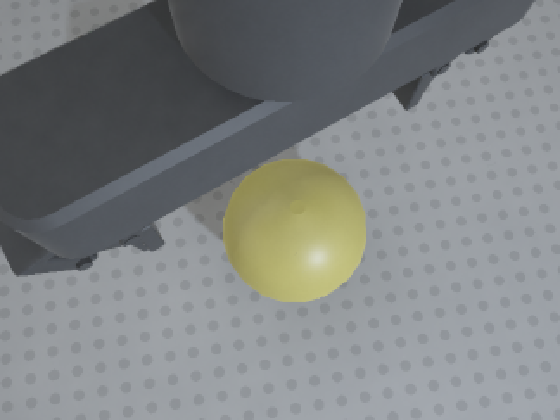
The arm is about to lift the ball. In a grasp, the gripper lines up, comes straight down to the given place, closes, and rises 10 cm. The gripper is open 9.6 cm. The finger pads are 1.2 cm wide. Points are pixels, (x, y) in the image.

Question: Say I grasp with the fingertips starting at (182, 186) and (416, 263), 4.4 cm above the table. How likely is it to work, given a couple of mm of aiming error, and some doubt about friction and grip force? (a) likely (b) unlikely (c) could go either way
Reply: c
